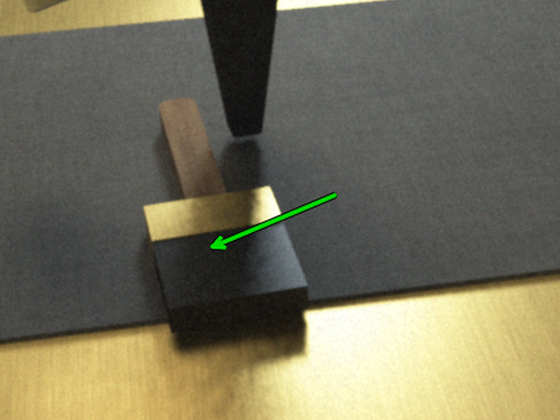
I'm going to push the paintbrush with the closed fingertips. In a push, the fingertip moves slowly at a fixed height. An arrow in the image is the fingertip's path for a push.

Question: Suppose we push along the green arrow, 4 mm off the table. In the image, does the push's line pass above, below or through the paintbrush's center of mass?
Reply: Below it

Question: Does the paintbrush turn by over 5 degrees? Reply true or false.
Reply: true
